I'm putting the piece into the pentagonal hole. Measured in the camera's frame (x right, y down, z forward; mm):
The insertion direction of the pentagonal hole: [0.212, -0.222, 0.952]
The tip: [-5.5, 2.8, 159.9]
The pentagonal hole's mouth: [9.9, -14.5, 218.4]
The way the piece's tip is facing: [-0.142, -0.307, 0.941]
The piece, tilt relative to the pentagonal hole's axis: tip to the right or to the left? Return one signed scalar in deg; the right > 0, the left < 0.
-20
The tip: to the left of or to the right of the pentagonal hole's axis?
left
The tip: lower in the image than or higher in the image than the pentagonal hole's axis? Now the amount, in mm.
3.6 mm lower
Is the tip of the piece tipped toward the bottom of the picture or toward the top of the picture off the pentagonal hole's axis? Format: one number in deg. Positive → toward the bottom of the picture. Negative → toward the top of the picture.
-5
